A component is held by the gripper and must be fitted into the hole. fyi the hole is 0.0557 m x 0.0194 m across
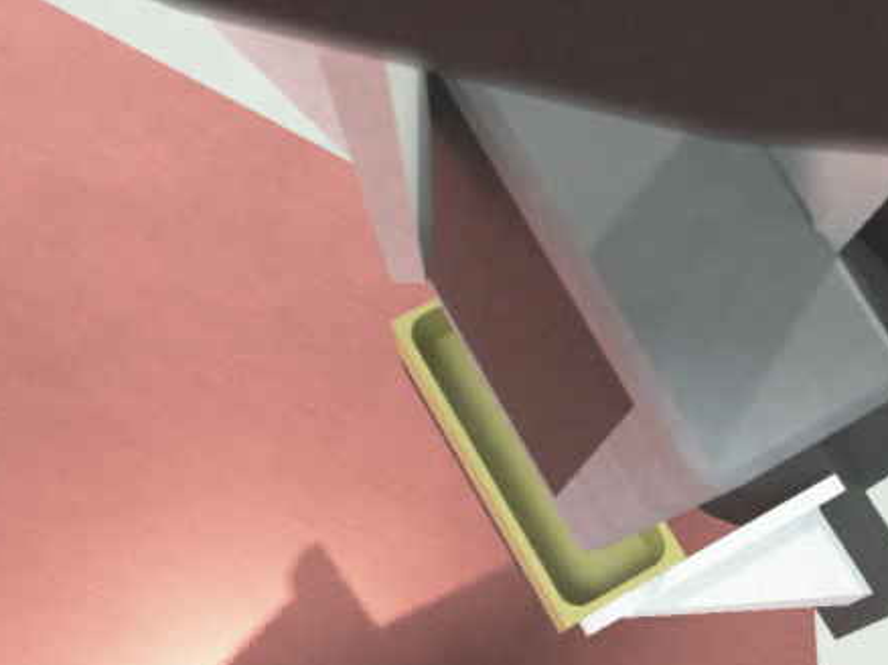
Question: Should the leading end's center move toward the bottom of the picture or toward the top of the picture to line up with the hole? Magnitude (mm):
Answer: Down, 3.6 mm
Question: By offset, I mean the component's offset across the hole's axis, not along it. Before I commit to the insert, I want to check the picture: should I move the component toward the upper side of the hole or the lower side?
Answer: Move it toward the lower side in the picture.
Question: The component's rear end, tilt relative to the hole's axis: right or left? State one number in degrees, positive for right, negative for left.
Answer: +2
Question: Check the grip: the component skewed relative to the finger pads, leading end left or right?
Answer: Left
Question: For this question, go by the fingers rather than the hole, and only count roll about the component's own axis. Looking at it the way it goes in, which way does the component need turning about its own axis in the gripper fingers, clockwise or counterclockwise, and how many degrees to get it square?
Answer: 29° clockwise
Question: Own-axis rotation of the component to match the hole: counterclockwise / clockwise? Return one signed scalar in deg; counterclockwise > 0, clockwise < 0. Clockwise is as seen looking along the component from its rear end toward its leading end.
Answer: 0
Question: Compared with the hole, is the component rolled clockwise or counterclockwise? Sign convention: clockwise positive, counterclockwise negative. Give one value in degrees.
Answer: 0
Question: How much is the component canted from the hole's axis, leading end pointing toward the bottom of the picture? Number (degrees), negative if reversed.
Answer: -4
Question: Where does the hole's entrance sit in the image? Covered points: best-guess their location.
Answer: (535, 436)
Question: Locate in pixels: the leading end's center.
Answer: (540, 356)
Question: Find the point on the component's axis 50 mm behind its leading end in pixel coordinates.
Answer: (587, 215)
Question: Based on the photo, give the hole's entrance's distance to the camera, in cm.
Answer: 17.1 cm
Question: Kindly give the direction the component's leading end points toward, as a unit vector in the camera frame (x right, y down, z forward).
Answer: [-0.05, 0.17, 0.98]
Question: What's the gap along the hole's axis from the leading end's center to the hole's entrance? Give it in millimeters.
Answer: Unclear from nearly end-on: roughly 20 to 38 mm. A look from the side would settle it.
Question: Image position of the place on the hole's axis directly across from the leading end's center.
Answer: (545, 381)
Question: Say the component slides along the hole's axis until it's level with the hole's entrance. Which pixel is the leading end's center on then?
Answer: (530, 415)
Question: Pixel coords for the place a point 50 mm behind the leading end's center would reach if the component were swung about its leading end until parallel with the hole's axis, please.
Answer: (568, 180)
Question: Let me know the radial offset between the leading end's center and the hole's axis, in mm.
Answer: 3.7 mm
